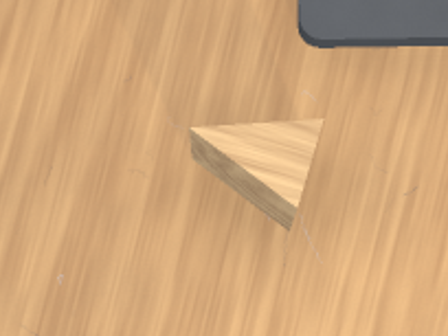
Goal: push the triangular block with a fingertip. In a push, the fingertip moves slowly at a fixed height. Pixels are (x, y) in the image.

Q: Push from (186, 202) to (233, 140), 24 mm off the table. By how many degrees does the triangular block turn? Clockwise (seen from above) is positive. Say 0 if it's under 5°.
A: 33
